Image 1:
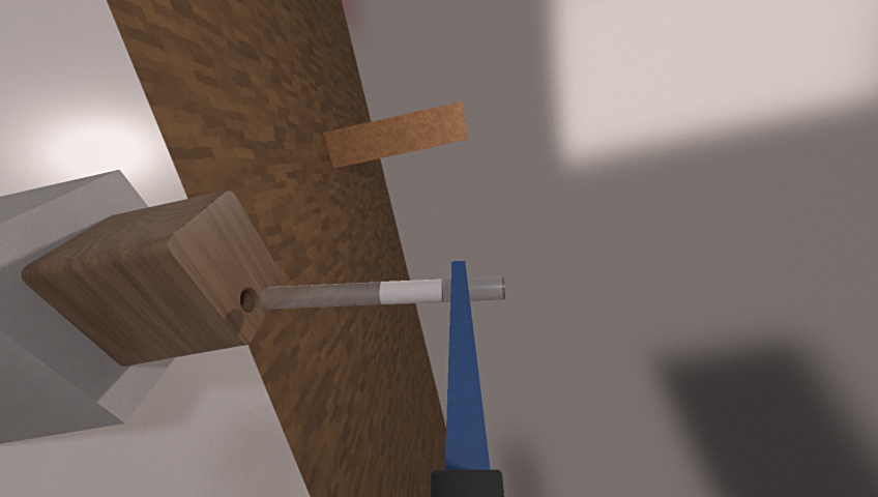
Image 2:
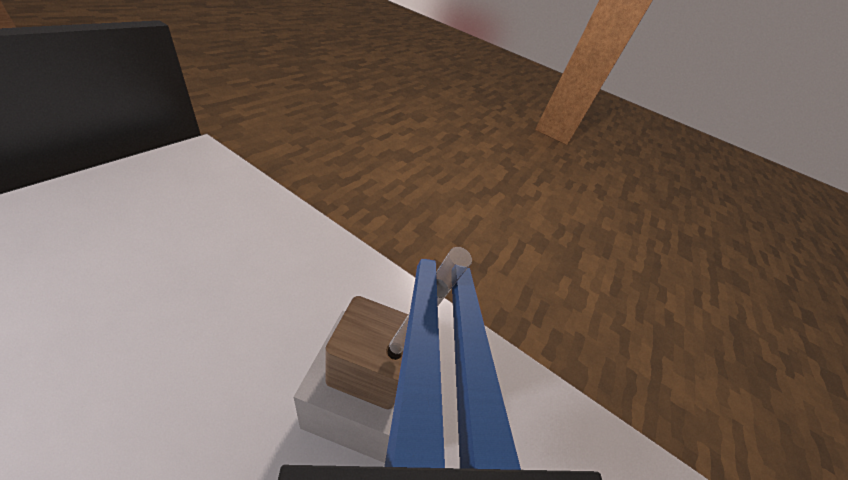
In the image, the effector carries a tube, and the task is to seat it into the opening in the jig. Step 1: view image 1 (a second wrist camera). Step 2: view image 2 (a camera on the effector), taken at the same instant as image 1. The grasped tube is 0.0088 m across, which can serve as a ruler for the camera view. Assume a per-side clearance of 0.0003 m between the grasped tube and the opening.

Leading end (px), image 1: (266, 298)
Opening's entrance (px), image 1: (249, 300)
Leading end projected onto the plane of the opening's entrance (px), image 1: (248, 301)
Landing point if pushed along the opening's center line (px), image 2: (394, 352)
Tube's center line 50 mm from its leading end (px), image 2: (423, 309)
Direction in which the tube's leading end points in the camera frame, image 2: [-0.31, 0.59, 0.74]
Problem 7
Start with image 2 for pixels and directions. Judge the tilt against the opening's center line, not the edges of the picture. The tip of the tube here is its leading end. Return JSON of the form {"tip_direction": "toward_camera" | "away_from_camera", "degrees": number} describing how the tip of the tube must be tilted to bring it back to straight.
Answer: {"tip_direction": "toward_camera", "degrees": 4}
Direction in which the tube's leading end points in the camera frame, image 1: [-1.00, 0.05, 0.06]
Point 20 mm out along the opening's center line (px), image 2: (400, 335)
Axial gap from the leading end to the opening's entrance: 8 mm
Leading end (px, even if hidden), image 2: (396, 346)
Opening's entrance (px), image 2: (395, 351)
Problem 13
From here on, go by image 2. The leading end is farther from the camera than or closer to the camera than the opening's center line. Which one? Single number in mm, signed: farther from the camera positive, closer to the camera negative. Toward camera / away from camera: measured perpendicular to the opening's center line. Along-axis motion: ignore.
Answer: -1
